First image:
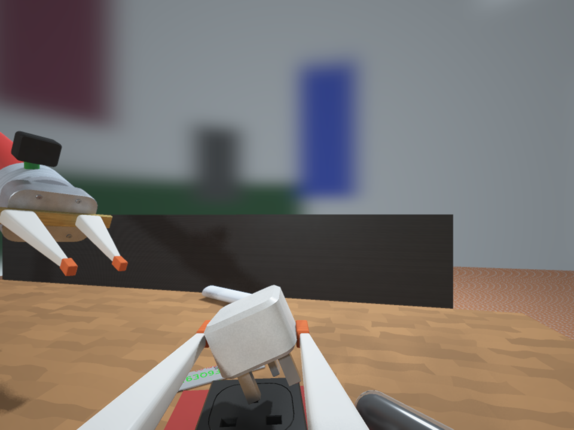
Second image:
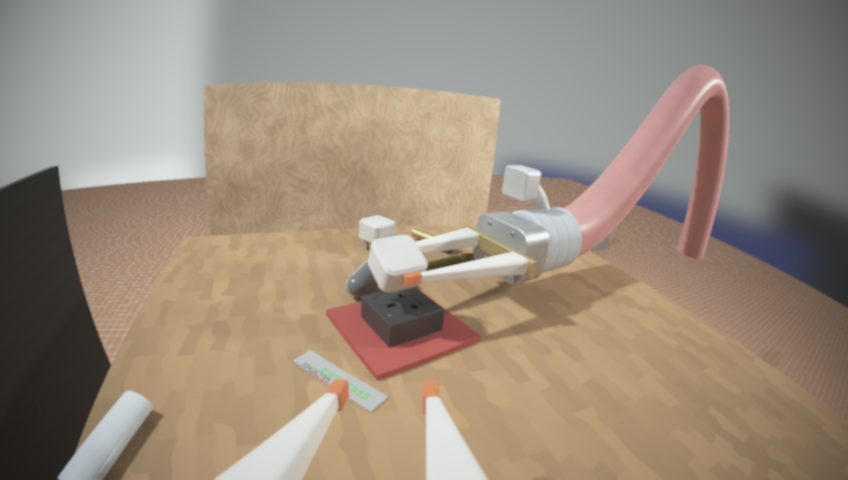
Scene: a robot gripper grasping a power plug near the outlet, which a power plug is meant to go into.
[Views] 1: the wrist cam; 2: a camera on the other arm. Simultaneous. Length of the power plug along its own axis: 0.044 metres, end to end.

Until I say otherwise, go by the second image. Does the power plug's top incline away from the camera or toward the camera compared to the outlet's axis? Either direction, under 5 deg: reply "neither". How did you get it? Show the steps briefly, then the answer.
If it were straight, the power plug would be seen about 62° from end-on
It's seen about 40° from end-on
Its top leans 62 - 40 = 22° toward the camera, so its tip points away from the camera
Answer: Toward

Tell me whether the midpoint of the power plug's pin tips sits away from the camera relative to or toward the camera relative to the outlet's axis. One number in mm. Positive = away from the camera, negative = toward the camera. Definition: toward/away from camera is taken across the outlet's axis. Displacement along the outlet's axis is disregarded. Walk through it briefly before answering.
The second image: tip at (390, 285), outlet at (398, 303)
The first image: tip at (276, 380), outlet at (252, 406)
Let g be the gap along the axis, d the offset away from the second image's camera, and s the offset to the right in the second image
s ≈ -8.1 mm
In the second image it looks 15.7 mm out along the axis: 0.86 g + 0.51 d + 0.01 s = 15.7
In the first image it looks 10.6 mm out along the axis: 0.8 g - 0.35 d - 0.48 s = 10.6
Solving: g = 12.6 mm, d = 9.7 mm
Answer: 9.7

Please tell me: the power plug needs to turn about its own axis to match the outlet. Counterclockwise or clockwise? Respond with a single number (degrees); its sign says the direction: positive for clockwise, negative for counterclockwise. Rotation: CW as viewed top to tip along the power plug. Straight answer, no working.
-4

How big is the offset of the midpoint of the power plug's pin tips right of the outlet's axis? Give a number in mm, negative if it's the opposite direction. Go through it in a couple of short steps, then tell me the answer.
Tip at (390, 285), outlet at (398, 303)
Gap along the axis ≈ 12.6 mm
Pushed straight in, it lands at (389, 297)
Its miss has a component of 8.8 px left
Scale that way ≈ 1.1 px/mm
Offset = 8.8 / 1.1 = 8.0 mm
Answer: -8.0
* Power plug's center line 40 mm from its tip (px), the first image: (247, 310)
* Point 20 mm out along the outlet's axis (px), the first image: (252, 368)
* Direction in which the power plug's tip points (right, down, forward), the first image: [0.40, 0.91, -0.05]
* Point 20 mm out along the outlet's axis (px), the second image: (399, 283)
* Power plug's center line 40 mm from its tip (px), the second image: (399, 255)
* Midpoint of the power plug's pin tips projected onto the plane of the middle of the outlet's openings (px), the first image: (276, 403)
